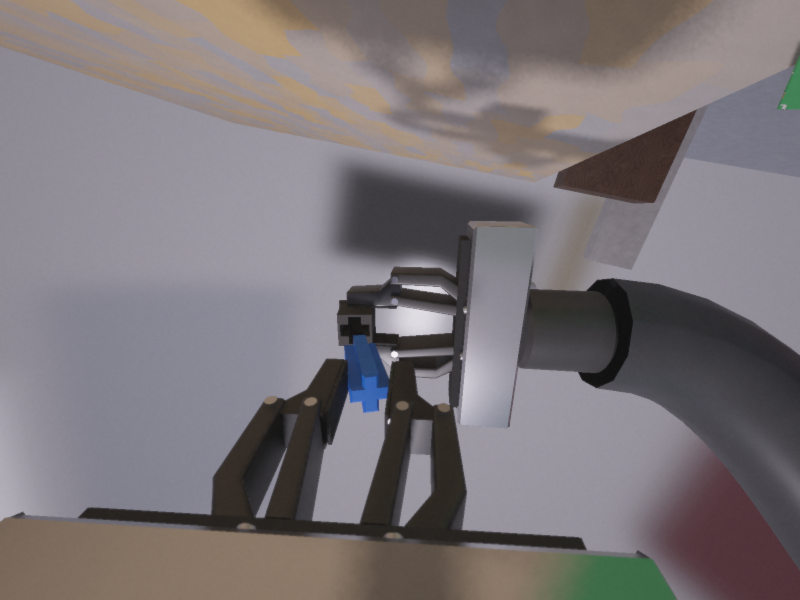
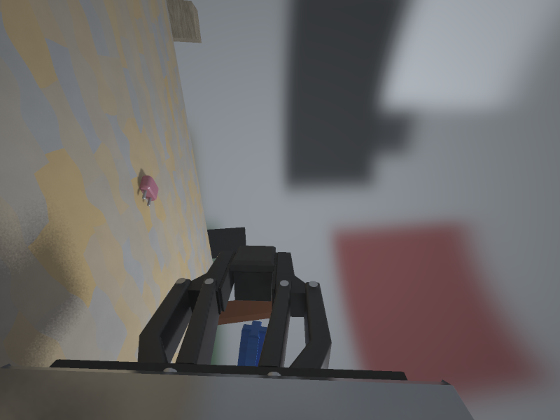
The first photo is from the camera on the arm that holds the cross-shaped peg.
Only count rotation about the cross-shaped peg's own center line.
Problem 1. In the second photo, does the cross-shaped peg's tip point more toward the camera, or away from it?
toward

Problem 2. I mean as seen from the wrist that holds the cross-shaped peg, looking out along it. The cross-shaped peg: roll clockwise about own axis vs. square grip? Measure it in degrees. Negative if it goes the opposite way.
-1.5

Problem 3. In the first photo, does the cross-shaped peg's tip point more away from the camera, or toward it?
away
